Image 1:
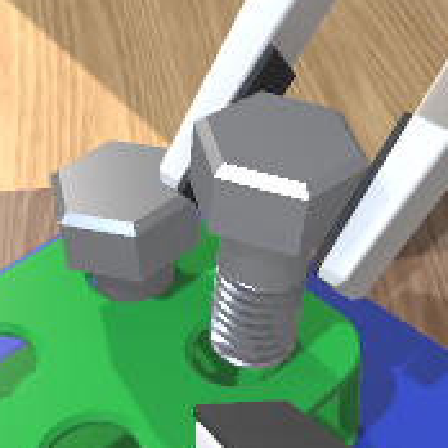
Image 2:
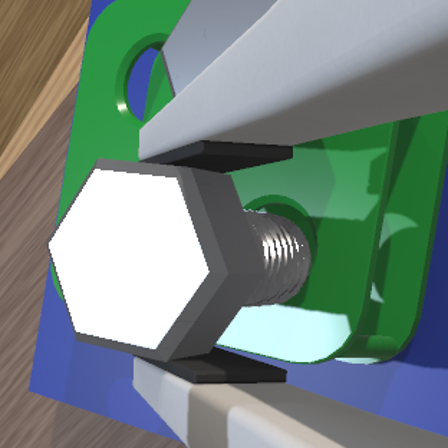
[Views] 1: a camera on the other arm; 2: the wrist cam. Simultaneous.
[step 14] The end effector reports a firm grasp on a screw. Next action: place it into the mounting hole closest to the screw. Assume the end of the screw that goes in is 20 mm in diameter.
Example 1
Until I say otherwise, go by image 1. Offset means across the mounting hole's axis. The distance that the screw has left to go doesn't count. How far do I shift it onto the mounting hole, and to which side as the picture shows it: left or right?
3.1 mm to the left

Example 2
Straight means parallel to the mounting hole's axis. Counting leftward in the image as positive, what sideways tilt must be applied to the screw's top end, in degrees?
8°

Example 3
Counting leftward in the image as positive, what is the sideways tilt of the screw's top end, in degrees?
-8°

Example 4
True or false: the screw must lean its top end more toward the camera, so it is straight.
True

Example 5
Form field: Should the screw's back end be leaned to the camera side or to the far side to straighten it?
The back end should be leaned 2° to the camera side.
